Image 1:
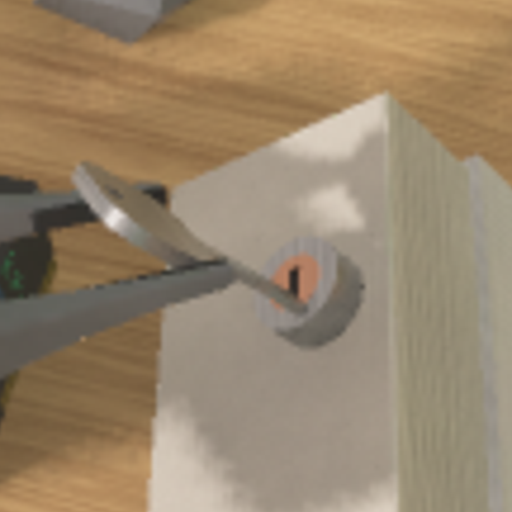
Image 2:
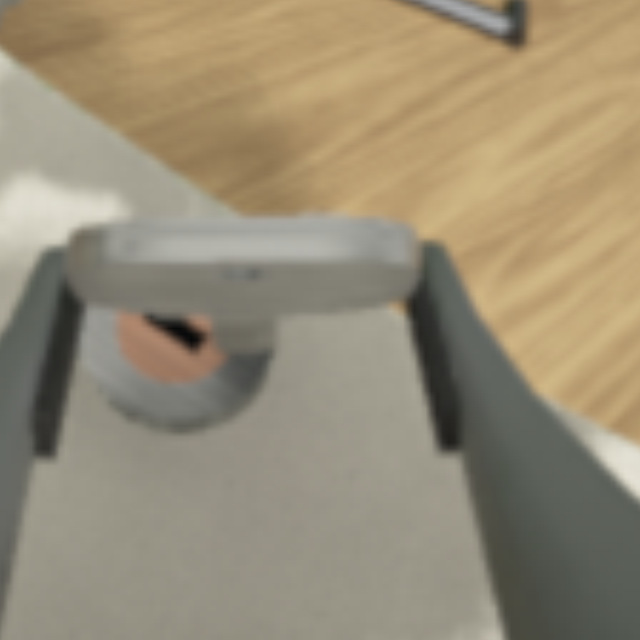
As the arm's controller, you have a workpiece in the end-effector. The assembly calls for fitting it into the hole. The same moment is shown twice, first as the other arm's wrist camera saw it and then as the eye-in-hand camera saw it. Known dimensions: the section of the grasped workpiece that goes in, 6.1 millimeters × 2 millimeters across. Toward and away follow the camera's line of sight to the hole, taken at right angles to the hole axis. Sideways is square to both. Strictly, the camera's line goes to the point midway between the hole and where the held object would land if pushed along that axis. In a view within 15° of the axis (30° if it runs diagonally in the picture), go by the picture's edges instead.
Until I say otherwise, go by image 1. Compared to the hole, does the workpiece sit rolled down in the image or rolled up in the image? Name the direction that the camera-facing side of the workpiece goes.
Up
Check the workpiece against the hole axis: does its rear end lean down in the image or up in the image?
Down
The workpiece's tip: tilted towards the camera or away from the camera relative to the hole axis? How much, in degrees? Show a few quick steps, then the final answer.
Tip at (303, 309)
50 mm back along its center line: (109, 200)
If it were straight, that would be at (125, 183)
The difference has a component of 3.4 px away from the camera
At about 3.42 px/mm, that's 3.4 / 3.42 = 1.0 mm
Its rear end leans asin(1.0 / 50) = 1° that way, so its tip points towards the camera
So: Towards, 1 degree
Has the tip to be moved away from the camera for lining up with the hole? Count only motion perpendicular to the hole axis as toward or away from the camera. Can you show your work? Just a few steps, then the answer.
Image 1: tip at (303, 309), hole at (294, 282)
Image 2: tip at (247, 345), hole at (175, 327)
Let g be the gap along the axis, d the offset away from image 1's camera, and s the offset downward in image 1
s ≈ 3.1 mm
In image 1 it looks -4.5 mm out along the axis: 0.73 g + 0.68 d - 0.01 s = -4.5
In image 2 it looks 6.7 mm across the axis (right is positive): -1.0 d - 0.05 s = 6.7
Solving: g = 0.3 mm, d = -6.9 mm
So: Yes
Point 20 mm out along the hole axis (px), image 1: (229, 235)
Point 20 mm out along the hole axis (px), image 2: (165, 279)
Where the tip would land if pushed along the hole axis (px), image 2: (247, 345)
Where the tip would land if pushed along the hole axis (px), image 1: (304, 309)
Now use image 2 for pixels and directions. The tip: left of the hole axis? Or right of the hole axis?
Right
